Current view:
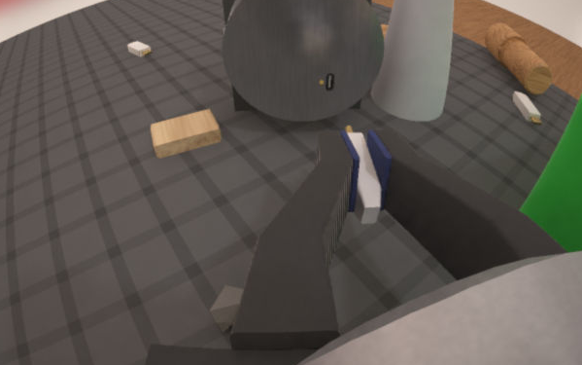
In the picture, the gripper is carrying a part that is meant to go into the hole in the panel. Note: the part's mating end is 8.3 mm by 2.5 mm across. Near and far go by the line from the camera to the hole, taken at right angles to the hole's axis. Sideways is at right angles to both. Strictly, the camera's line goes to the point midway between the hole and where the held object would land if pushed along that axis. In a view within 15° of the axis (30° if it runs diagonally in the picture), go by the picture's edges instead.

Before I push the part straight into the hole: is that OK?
Yes. It's lined up and straight, so slide it straight in.

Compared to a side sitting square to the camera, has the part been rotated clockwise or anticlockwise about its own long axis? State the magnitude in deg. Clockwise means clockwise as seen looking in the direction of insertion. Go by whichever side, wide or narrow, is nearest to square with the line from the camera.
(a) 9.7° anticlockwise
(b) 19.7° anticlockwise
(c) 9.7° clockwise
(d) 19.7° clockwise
d

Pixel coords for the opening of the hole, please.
[329, 82]

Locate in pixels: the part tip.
[347, 133]

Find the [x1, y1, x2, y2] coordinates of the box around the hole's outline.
[326, 74, 333, 89]

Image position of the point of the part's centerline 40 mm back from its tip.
[369, 213]

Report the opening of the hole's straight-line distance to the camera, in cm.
16.9 cm

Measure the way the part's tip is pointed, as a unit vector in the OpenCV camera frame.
[0.05, -0.70, 0.71]

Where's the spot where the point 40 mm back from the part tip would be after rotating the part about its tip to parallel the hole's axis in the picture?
[370, 212]

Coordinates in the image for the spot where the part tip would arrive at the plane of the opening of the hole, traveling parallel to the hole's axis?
[330, 82]

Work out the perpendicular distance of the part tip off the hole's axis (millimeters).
0.2 mm
